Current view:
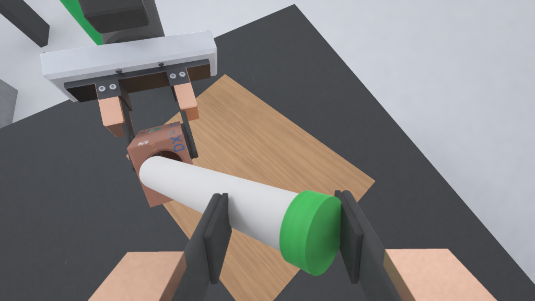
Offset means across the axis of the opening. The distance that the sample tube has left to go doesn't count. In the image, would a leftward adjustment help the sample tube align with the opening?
No
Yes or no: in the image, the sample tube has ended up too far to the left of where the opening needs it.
Yes
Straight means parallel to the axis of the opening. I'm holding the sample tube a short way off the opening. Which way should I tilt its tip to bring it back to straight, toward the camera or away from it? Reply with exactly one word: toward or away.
toward
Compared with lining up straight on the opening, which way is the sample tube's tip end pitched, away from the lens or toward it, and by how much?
Away from the lens, 11°
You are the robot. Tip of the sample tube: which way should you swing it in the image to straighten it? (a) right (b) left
a
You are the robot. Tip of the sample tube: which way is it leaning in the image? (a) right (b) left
b
